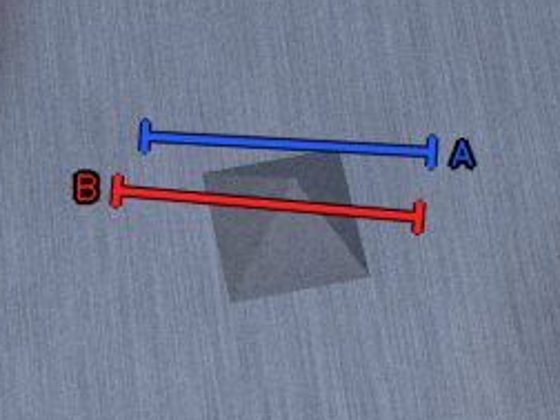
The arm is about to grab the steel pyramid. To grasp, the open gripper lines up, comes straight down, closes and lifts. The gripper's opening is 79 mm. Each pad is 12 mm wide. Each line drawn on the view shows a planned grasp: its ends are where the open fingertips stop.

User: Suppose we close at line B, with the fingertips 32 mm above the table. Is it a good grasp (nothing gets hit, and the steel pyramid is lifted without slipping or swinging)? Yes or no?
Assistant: No
